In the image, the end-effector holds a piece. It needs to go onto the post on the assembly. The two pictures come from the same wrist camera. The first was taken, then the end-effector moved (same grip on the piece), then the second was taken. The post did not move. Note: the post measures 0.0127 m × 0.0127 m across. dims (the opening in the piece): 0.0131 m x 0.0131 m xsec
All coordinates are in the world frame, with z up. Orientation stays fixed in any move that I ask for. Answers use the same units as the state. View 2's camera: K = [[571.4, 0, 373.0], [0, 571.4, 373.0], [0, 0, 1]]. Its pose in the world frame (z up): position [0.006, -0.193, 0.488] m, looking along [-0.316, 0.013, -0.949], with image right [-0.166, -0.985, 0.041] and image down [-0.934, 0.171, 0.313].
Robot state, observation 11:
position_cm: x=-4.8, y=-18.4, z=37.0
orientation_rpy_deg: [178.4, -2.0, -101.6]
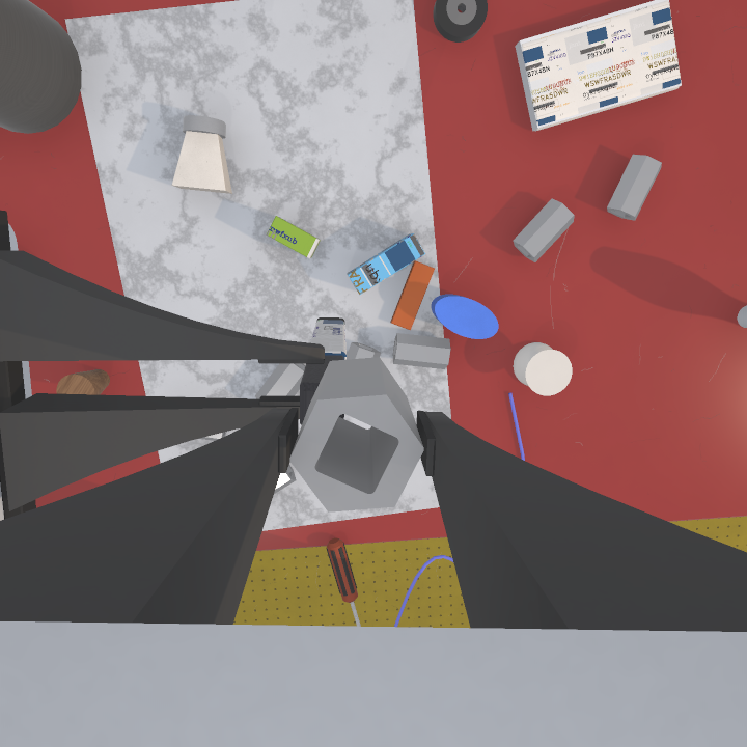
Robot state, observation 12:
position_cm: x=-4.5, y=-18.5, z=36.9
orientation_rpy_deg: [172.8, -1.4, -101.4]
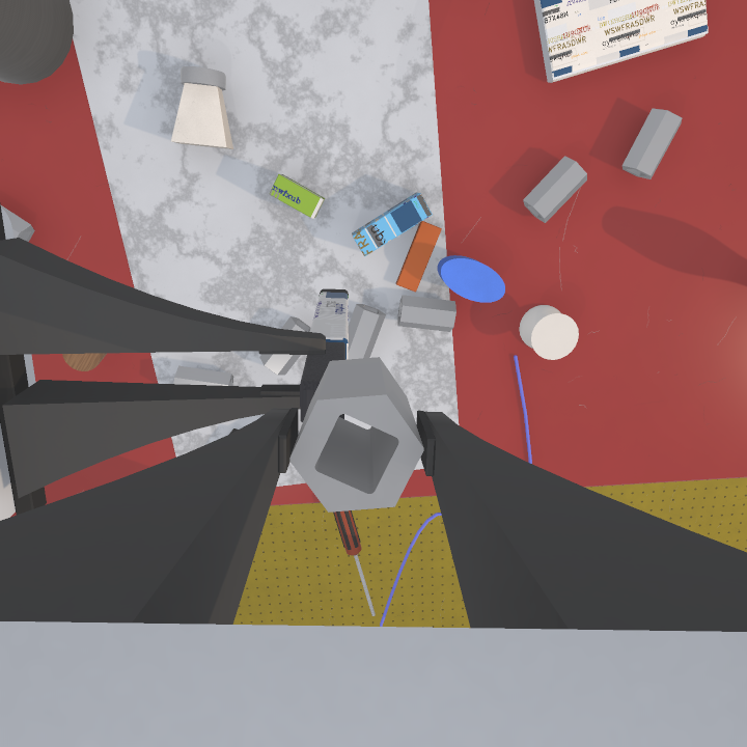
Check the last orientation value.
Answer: [172.8, -1.4, -101.4]
